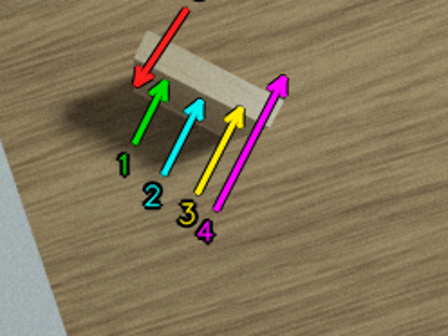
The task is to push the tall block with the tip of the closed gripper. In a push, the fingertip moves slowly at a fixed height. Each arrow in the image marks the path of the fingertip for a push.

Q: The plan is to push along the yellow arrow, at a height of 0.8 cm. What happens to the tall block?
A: It slides, and turns counterclockwise by about 25° (seen from above).
